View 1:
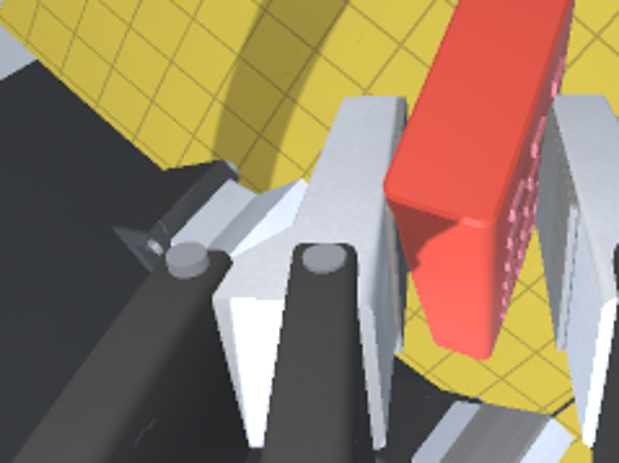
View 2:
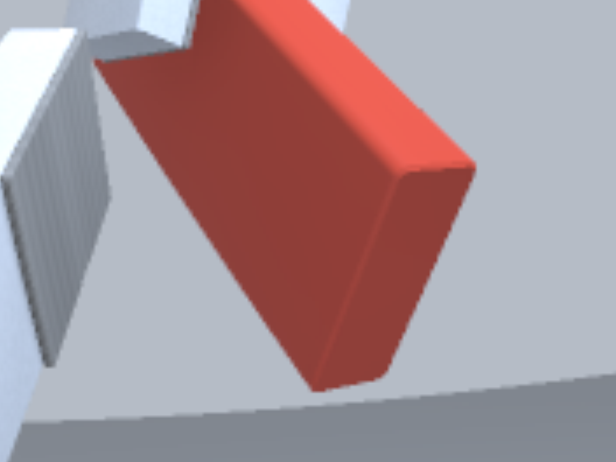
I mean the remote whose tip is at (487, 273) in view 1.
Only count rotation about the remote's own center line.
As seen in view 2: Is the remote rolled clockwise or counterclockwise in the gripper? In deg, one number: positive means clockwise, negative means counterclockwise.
-20
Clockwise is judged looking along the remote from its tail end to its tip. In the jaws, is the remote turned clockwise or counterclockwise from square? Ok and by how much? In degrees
clockwise, 20°
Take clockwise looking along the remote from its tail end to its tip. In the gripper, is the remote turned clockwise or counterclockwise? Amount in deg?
clockwise, 20°
